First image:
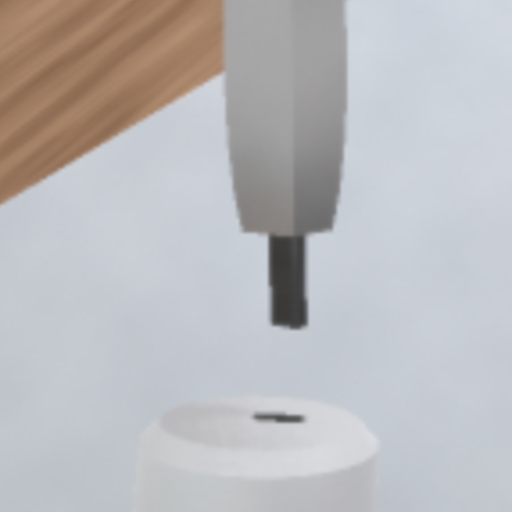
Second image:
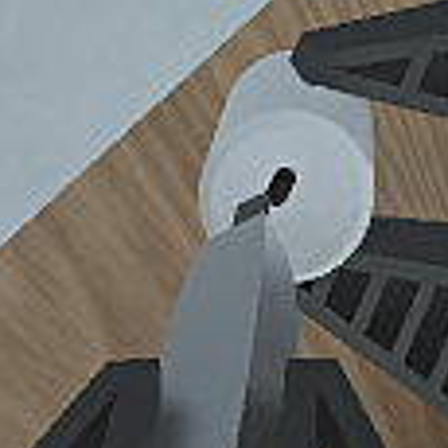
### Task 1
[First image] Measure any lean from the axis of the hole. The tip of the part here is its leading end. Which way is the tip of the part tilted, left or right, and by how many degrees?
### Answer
Right, 4 degrees
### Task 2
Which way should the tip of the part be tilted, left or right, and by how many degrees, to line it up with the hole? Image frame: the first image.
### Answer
Left, 4 degrees
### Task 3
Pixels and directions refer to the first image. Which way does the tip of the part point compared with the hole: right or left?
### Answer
Right
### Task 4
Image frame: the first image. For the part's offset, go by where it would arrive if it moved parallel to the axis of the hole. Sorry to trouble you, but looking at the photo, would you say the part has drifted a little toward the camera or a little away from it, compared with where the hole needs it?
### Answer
away
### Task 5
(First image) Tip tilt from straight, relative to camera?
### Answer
3° away from the camera.
